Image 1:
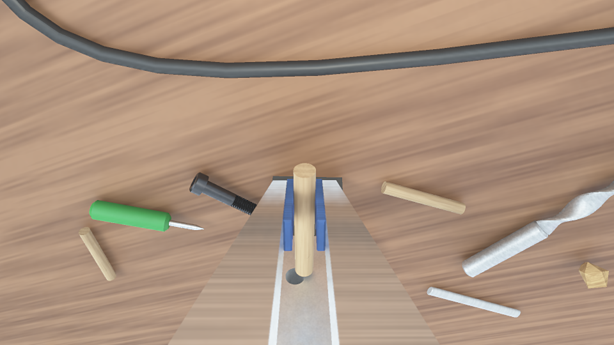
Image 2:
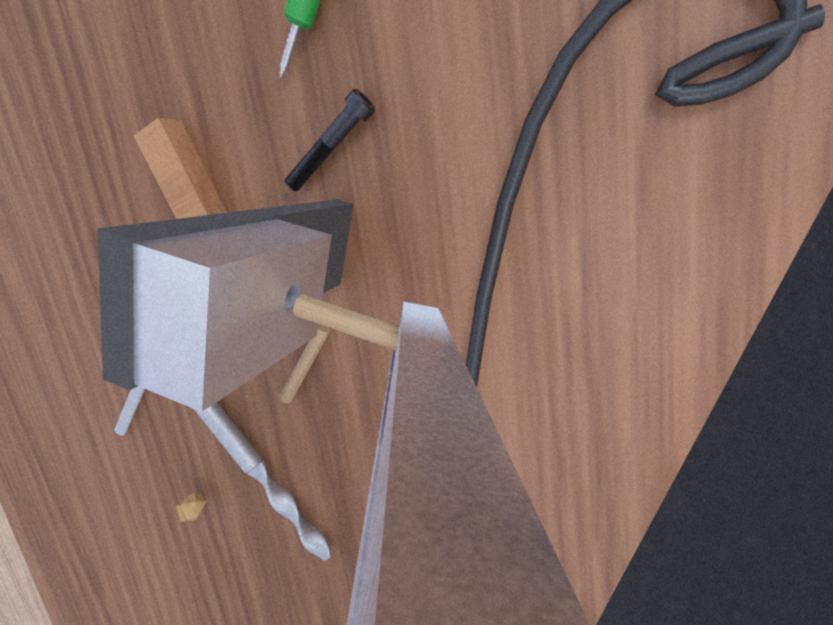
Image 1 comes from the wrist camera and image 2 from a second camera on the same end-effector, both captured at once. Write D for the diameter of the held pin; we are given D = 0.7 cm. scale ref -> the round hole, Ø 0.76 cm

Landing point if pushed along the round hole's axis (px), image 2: [295, 303]
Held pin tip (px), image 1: [304, 269]
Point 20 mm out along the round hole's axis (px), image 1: [294, 243]
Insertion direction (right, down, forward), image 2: [-0.93, -0.29, 0.21]
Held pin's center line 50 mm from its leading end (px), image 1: [304, 171]
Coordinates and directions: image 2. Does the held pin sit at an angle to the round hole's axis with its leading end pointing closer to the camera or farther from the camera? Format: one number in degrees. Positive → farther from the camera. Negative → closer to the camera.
0
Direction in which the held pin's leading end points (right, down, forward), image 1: [-0.01, 0.75, 0.66]
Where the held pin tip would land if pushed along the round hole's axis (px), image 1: [304, 271]
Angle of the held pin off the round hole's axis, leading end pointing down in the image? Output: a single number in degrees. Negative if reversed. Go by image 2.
0
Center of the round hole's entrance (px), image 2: [292, 295]
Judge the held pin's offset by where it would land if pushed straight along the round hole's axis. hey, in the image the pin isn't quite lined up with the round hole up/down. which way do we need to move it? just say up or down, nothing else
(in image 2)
up
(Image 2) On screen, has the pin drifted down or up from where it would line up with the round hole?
Down
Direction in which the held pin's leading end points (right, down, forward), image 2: [-0.93, -0.30, 0.21]
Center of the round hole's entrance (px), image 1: [295, 276]
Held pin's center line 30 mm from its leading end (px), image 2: [389, 335]
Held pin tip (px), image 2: [299, 305]
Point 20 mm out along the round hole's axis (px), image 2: [352, 315]
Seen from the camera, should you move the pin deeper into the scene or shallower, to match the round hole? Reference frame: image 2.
Shallower
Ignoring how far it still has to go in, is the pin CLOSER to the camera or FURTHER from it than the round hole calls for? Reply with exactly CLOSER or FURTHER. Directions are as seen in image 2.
FURTHER
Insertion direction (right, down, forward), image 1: [0.00, 0.75, 0.66]
